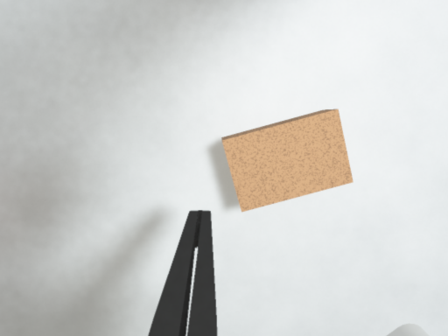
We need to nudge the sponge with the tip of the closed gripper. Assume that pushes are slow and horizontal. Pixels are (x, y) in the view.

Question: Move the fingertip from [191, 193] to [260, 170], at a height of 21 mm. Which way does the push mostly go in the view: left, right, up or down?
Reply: right

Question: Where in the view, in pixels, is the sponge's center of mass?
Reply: [284, 158]

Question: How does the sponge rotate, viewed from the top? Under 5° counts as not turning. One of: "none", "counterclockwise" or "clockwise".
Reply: none
